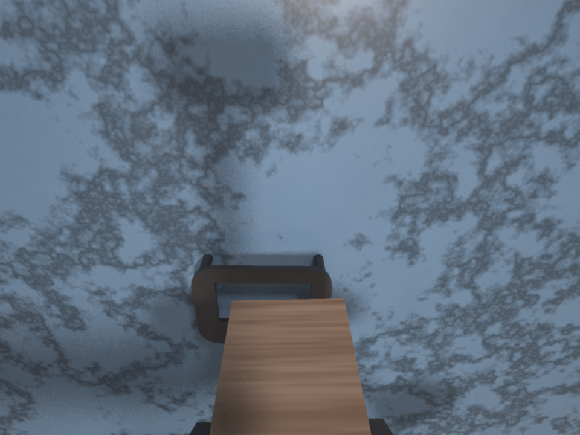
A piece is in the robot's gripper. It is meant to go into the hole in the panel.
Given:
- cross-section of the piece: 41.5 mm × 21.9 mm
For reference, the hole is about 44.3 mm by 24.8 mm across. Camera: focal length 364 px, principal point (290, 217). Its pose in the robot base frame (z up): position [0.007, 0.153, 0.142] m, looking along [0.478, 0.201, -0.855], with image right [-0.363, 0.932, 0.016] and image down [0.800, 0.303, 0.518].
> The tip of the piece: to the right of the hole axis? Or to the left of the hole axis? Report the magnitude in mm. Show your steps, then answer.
Leading end at (288, 320), hole at (263, 303)
Gap along the axis ≈ 26.8 mm
Pushed straight in, it lands at (287, 275)
Its miss has a component of 23.3 px to the right
Scale that way ≈ 2.17 px/mm
Offset = 23.3 / 2.17 = 10.7 mm
So: 10.7 mm right
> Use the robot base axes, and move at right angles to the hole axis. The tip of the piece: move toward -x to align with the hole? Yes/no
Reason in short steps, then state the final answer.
Move to the right ≈ -10.7 mm, along [-0.32, 0.95, 0.00]
Move away from the viewer ≈ 17.7 mm, along [0.95, 0.32, 0.00]
x: -10.7 × -0.32 + 17.7 × 0.95 = 20.2 mm
So: No
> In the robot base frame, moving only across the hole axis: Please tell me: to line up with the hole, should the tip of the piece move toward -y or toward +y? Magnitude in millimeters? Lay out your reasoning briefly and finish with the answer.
Move to the right ≈ -10.7 mm, along [-0.32, 0.95, 0.00]
Move away from the viewer ≈ 17.7 mm, along [0.95, 0.32, 0.00]
y: -10.7 × 0.95 + 17.7 × 0.32 = -4.5 mm
So: 4.5 mm -y
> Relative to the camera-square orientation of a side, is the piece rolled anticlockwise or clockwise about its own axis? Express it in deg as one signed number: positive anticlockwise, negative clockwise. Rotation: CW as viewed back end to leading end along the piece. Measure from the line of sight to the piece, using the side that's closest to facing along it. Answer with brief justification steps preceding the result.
Across its leading end, its midline runs from (234, 321) to (342, 319)
Square to the camera, that would run from (234, 321) to (342, 319)
So it's rolled about 0°
So: 0
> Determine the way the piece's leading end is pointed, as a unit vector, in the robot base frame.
[0.00, 0.00, -1.00]
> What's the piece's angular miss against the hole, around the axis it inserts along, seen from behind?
2 degrees counterclockwise
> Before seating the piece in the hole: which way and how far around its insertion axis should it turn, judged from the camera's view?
clockwise 2°
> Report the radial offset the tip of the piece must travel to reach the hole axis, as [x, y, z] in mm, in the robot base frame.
[20.2, -4.4, 0.0]
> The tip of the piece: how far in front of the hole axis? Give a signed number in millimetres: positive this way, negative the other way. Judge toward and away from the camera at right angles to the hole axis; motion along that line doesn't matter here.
17.7
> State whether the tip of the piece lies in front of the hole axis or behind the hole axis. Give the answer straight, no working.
In front
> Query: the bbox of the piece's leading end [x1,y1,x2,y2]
[232, 298, 344, 340]
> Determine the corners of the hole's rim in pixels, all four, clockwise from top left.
(214, 283), (311, 283), (309, 322), (218, 321)
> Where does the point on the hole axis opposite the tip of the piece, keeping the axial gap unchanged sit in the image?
(260, 350)
